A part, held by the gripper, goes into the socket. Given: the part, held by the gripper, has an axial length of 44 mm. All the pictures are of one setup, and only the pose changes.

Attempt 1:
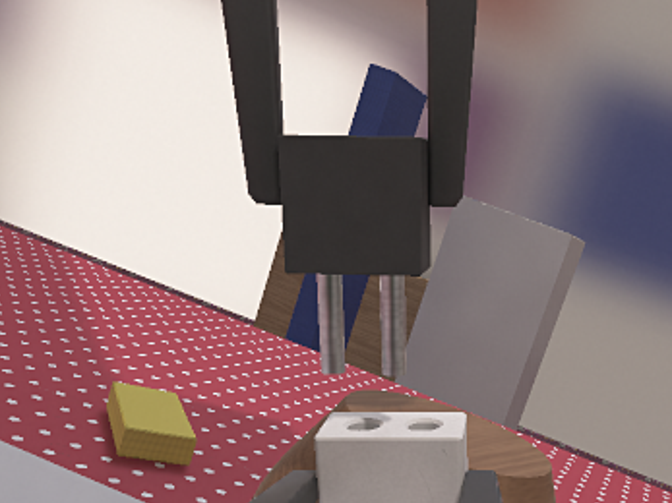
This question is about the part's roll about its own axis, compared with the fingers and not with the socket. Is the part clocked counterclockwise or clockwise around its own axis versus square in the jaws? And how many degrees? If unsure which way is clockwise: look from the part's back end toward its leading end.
8° clockwise
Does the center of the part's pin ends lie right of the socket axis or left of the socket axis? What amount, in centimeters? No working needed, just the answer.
0.5 cm left

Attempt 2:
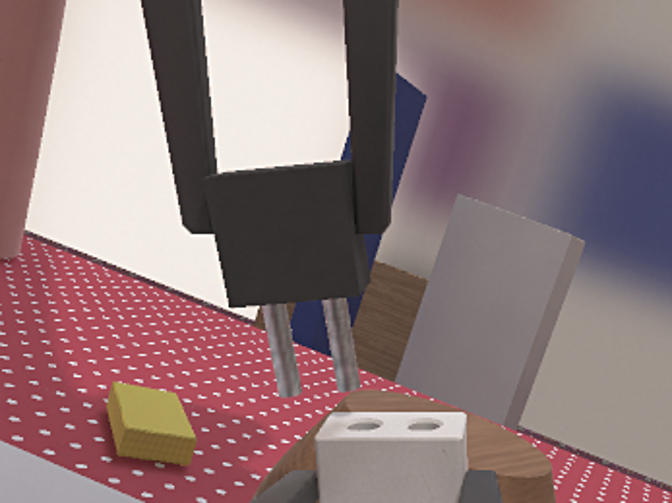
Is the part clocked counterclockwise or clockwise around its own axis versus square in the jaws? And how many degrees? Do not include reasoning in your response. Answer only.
0°
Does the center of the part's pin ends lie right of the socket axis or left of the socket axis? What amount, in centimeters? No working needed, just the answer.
1.4 cm left

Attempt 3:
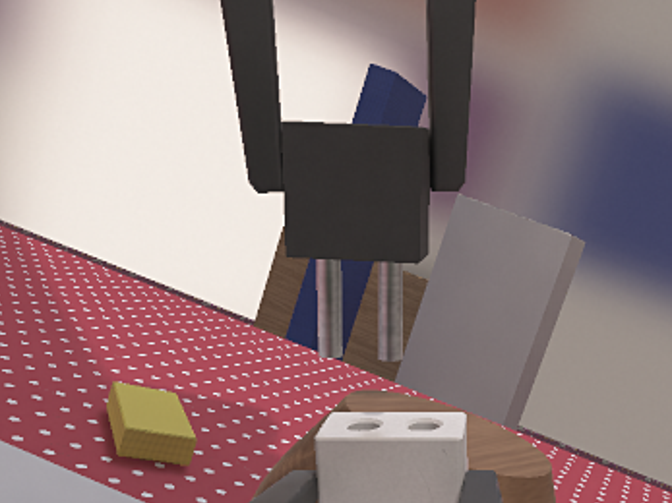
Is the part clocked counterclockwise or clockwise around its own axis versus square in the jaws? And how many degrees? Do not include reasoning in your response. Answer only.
14° clockwise
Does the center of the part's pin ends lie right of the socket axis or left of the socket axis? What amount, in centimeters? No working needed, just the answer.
0.6 cm left

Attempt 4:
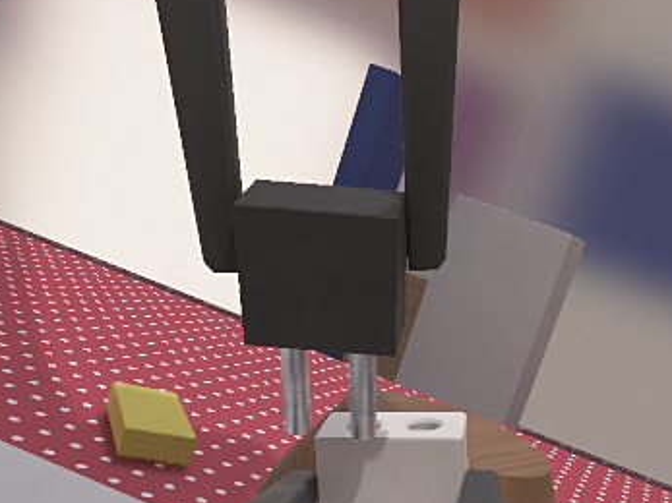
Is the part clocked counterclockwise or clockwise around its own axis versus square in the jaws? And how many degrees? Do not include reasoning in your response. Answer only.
5° clockwise
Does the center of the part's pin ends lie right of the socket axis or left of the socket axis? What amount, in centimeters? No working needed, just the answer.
1.2 cm left

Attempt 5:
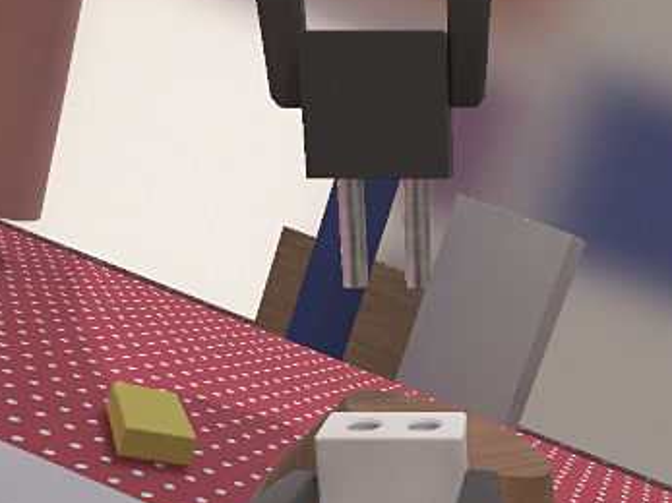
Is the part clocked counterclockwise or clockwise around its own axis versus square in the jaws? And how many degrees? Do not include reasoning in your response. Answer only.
0°
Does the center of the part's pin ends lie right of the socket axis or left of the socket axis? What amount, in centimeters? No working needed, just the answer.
0.0 cm

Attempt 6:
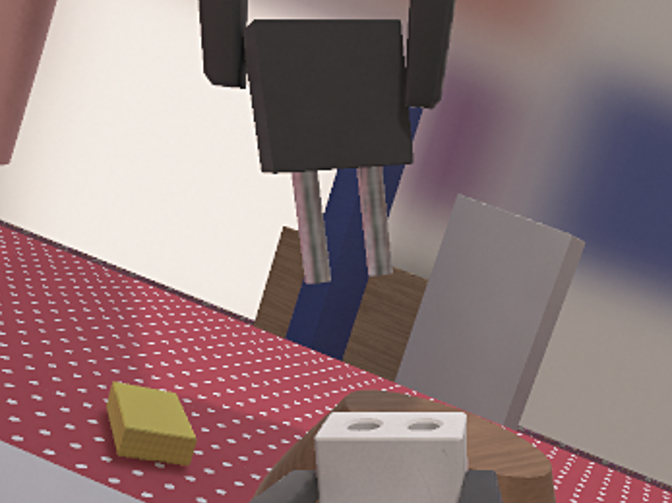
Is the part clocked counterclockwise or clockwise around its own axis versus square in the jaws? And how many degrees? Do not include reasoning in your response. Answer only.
25° counterclockwise
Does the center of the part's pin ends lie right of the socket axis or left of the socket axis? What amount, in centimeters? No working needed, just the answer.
0.7 cm left

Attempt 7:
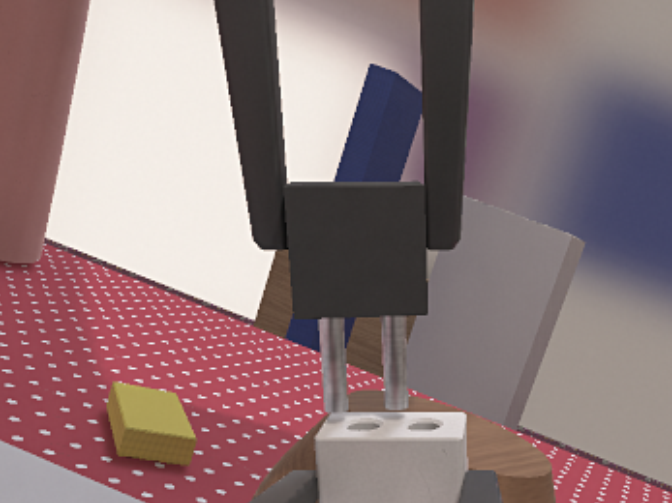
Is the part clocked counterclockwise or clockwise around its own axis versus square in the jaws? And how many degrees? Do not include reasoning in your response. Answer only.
10° counterclockwise
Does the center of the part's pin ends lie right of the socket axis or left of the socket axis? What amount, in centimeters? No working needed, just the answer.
0.5 cm left
